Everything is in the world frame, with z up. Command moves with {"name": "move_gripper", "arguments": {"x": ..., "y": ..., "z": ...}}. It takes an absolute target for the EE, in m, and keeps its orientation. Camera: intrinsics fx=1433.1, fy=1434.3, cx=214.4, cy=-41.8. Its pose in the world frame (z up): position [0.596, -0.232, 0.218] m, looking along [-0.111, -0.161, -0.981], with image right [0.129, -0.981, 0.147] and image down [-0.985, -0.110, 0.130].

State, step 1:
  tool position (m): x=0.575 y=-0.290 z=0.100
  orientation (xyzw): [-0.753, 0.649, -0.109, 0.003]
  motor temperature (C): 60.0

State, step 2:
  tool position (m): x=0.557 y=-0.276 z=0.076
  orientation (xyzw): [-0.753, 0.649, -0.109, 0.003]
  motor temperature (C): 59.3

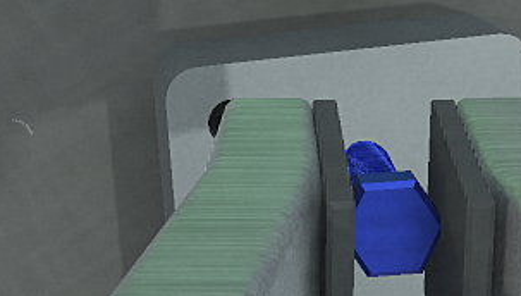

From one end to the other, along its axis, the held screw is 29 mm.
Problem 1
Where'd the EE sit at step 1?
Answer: x=0.575 y=-0.290 z=0.100
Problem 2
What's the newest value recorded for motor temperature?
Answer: 59.3 C
